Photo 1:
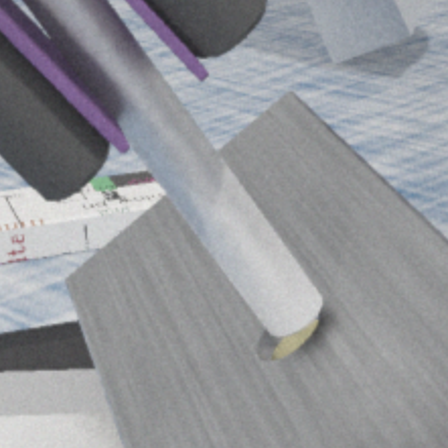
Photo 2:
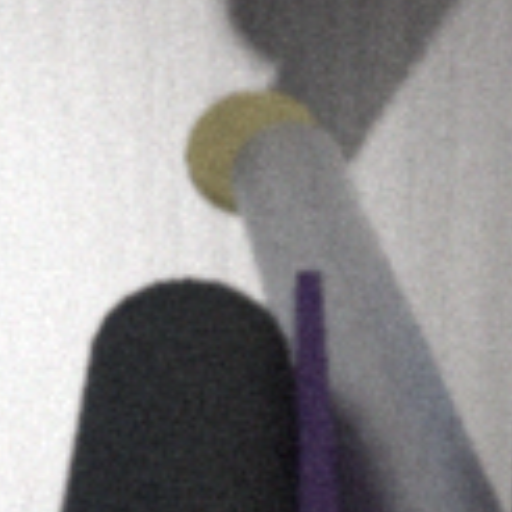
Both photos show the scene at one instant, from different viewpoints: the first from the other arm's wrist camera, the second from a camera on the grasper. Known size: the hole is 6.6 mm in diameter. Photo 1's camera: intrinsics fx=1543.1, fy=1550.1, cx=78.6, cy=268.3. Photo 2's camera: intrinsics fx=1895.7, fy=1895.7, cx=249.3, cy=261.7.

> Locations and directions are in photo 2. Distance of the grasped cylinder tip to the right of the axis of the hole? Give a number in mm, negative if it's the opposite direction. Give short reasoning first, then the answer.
Leading end at (286, 171), hole at (253, 155)
Gap along the axis ≈ 0.6 mm
Pushed straight in, it lands at (285, 166)
Its miss has a component of 29.9 px right
Scale that way ≈ 21.32 px/mm
Offset = 29.9 / 21.32 = 1.4 mm
Answer: 1.4
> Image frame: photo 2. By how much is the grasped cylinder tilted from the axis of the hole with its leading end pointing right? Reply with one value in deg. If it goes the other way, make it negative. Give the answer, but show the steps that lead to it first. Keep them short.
Leading end at (286, 171)
20 mm back along its center line: (359, 366)
If it were straight, that would be at (321, 371)
The difference has a component of 37.9 px right
At about 26.96 px/mm, that's 37.9 / 26.96 = 1.4 mm
Its back end leans asin(1.4 / 20) = 4° that way, so its leading end points left
Answer: -4
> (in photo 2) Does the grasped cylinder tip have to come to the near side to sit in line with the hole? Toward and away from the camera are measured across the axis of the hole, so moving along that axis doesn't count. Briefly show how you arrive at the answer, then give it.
Photo 2: leading end at (286, 171), hole at (253, 155)
Photo 1: leading end at (298, 319), hole at (287, 332)
Let g be the gap along the axis, d the offset away from photo 2's camera, and s the offset to the right in photo 2
s ≈ 1.4 mm
In photo 2 it looks 1.0 mm out along the axis: 0.37 g + 0.93 d - 0.02 s = 1.0
In photo 1 it looks 0.2 mm out along the axis: 0.88 g - 0.47 d + 0.03 s = 0.2
Solving: g = 0.6 mm, d = 0.9 mm
Answer: yes
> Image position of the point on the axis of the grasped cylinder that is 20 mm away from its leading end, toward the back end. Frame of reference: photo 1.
(167, 140)
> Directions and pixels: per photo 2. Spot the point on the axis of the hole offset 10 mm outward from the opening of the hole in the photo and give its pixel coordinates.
(265, 241)
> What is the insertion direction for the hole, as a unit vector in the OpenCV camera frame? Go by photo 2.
[-0.05, -0.41, 0.91]
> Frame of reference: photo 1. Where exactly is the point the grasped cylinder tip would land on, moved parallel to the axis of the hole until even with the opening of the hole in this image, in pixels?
(302, 324)
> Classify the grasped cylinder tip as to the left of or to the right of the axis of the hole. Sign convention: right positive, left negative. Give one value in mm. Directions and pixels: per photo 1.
1.5
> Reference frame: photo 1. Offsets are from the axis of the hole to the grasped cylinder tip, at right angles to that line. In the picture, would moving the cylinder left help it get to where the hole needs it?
Yes
